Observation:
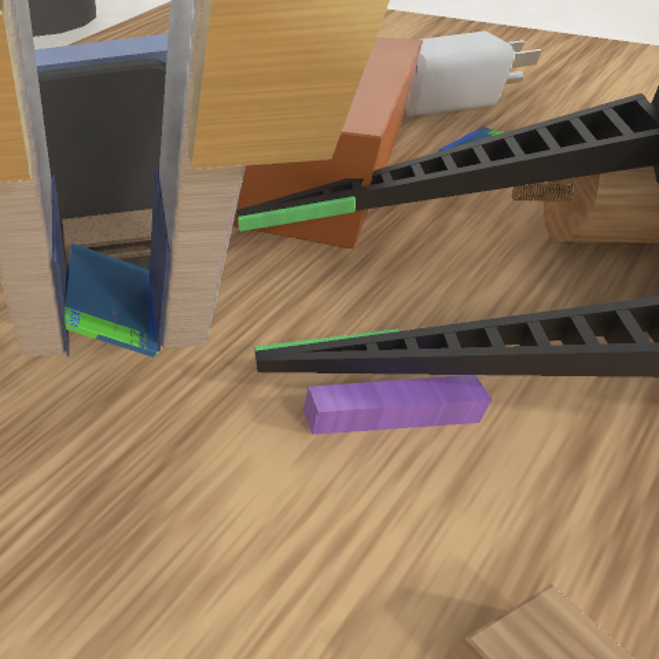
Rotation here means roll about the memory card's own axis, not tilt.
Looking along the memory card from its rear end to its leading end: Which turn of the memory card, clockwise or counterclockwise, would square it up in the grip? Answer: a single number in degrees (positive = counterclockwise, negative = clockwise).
+25
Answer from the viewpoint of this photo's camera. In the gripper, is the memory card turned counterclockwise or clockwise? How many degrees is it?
25° clockwise
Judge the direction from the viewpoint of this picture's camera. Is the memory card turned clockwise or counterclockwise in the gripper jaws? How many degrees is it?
25° clockwise
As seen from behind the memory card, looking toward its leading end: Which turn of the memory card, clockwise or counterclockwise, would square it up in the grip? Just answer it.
counterclockwise
